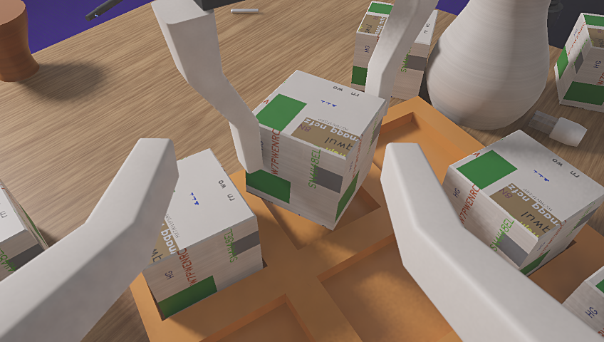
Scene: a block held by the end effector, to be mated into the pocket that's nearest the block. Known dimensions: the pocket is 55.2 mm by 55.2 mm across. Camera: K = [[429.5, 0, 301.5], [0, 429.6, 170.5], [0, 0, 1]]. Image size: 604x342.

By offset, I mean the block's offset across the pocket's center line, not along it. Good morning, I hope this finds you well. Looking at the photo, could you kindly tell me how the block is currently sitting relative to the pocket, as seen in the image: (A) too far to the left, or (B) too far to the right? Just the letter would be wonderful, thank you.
A
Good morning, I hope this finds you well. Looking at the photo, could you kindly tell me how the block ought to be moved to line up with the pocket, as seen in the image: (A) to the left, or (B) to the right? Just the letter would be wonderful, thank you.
B
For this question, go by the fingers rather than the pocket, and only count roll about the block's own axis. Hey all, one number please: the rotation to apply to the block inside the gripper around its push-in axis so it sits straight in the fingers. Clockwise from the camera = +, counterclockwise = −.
31°
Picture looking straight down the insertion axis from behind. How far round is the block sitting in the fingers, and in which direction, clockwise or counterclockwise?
31° counterclockwise
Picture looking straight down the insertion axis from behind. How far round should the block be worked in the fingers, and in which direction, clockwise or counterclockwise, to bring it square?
31° clockwise
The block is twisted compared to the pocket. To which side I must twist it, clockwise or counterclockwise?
Clockwise
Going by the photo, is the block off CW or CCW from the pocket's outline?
It's off 31° CCW.
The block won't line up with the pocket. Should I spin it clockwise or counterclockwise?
Spin it 31° clockwise.
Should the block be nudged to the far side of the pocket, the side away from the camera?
Yes
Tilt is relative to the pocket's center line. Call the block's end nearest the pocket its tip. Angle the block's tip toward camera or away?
away
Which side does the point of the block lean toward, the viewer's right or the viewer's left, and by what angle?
The viewer's left, 4°
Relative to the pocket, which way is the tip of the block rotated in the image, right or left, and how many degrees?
Left, 4 degrees
